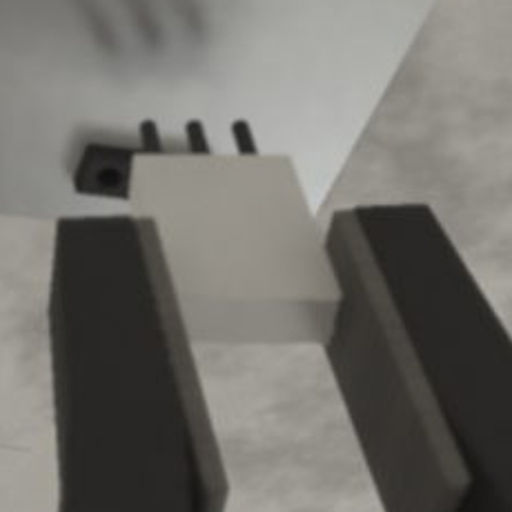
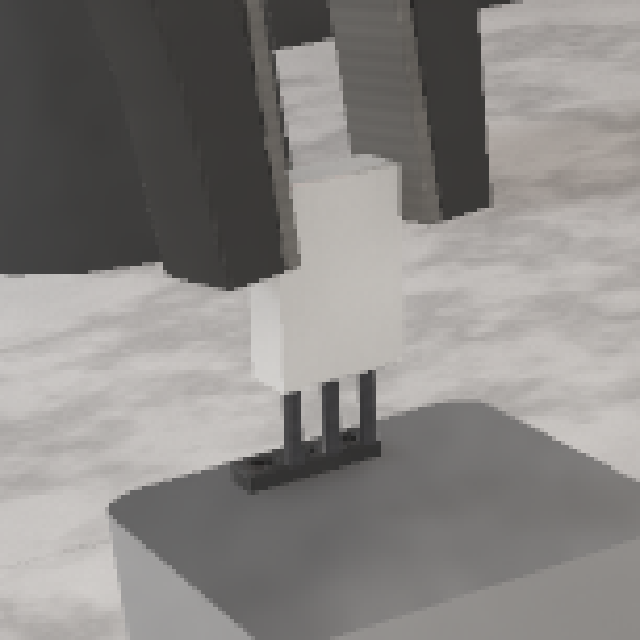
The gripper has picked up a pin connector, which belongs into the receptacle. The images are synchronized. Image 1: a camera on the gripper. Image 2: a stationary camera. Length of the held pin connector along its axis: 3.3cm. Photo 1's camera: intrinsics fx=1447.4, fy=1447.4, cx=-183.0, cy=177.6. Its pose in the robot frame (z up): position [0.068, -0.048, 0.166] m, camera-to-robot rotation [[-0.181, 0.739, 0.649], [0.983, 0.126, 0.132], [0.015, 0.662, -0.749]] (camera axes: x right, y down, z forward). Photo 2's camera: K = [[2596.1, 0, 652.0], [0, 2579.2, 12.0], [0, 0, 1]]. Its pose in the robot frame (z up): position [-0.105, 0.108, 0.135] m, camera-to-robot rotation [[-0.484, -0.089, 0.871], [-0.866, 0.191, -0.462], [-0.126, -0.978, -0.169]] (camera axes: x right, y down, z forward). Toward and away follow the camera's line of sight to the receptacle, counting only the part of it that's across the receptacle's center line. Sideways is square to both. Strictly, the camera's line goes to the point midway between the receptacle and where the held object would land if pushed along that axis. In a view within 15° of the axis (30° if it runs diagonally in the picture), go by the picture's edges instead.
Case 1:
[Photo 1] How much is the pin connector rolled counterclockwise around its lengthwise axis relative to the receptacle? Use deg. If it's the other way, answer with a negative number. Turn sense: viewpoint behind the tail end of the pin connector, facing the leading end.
12.7
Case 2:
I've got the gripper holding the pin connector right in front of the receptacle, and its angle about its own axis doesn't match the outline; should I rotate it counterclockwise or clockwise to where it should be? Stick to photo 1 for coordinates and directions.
Rotate it 12.7° clockwise.
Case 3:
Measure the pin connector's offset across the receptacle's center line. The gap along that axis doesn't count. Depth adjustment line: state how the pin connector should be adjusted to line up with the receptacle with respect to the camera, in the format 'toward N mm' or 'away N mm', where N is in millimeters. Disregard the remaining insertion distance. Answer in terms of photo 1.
away 9.3 mm
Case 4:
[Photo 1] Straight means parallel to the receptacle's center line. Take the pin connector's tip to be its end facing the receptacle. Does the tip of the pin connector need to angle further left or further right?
Further left
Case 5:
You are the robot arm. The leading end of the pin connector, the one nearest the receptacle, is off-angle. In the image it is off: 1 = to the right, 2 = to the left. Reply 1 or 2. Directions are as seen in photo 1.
1
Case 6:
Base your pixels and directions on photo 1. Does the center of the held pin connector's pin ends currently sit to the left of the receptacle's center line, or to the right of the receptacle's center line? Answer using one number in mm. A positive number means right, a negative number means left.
6.7
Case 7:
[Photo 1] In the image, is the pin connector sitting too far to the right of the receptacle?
Yes
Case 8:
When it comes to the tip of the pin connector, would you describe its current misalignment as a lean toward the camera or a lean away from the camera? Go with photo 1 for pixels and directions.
Away
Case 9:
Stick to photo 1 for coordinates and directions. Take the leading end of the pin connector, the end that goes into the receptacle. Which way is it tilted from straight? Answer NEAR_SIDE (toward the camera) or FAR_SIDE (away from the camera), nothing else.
FAR_SIDE
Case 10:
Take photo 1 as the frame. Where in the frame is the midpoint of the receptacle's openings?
(149, 184)
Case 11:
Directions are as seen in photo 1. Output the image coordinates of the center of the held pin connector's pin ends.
(193, 126)
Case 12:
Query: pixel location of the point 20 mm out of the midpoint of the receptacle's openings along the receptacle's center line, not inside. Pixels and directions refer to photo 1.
(183, 307)
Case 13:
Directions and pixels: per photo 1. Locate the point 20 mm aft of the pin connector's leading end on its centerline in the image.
(224, 236)
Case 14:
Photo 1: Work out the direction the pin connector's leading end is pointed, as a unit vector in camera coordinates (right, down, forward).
[0.06, -0.58, 0.81]
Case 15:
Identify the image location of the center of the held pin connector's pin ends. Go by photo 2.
(331, 452)
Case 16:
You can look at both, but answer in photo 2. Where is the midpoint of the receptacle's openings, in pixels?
(304, 449)
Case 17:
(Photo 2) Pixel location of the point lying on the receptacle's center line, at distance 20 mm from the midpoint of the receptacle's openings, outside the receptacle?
(278, 285)
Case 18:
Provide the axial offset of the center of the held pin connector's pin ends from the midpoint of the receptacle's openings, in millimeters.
2.7
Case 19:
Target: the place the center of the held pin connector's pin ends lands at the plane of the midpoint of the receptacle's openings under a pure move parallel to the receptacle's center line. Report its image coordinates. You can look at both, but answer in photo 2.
(335, 475)
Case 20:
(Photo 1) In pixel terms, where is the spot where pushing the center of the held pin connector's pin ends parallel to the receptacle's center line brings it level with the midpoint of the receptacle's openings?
(188, 111)
